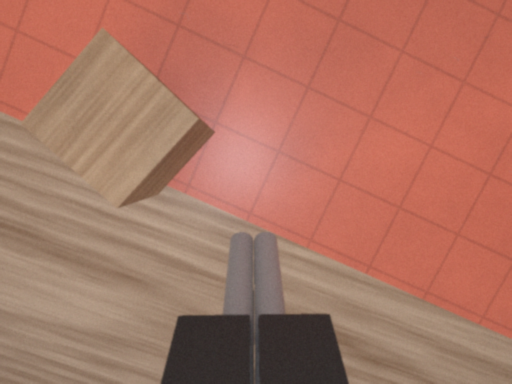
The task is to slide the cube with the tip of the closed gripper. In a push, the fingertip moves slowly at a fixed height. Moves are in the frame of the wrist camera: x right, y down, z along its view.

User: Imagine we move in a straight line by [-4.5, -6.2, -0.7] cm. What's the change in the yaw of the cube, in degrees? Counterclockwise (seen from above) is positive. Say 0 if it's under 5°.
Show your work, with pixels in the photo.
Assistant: The push goes from [253, 245] to [141, 92].
In the photo, it goes mostly up.
The center of mass is at [136, 128]. Projected to the push's height, it's at [121, 124].
The push's line passes right of the center of mass.
Pushing up, right of the center of mass, turns it counterclockwise.
Answer: 40

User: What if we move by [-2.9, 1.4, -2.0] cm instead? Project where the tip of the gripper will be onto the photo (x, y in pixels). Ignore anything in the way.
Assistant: [170, 294]

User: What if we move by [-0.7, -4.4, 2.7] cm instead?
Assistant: [241, 150]

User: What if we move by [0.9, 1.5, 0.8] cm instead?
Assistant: [274, 275]

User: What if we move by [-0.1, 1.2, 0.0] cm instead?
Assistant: [250, 273]

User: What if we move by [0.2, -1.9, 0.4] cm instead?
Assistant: [259, 200]
